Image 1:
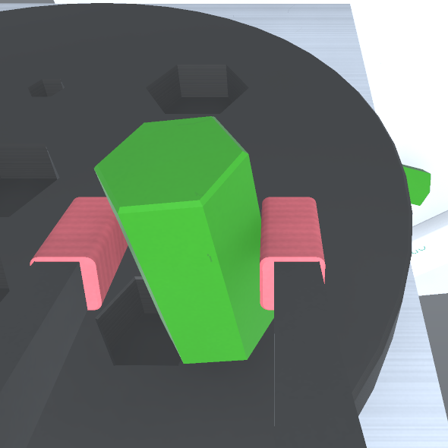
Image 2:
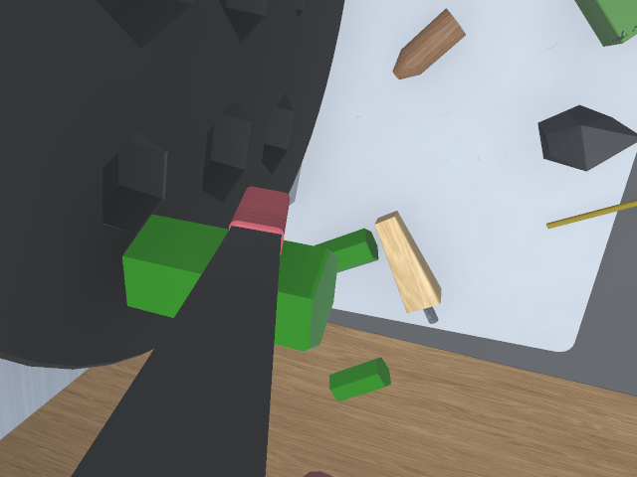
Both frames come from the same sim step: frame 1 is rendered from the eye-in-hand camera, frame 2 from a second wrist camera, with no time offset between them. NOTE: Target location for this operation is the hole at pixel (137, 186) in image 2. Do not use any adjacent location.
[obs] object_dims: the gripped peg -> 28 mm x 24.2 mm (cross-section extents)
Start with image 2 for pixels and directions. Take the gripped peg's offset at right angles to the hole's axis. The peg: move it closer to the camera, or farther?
Closer

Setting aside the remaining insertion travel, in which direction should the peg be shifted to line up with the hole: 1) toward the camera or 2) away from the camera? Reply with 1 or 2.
1

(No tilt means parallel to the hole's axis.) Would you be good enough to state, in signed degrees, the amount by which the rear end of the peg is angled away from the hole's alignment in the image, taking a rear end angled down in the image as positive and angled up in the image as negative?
-5.8°

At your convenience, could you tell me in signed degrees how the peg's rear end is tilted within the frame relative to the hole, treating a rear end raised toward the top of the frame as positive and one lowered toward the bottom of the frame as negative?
+5.8°

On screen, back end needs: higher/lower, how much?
Lower, 5.8°

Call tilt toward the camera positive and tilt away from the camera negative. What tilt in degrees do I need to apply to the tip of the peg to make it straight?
+3.6°

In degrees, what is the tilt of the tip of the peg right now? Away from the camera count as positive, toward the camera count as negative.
+3.6°

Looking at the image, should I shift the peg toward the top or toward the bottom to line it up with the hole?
Shift it toward the top of the image.
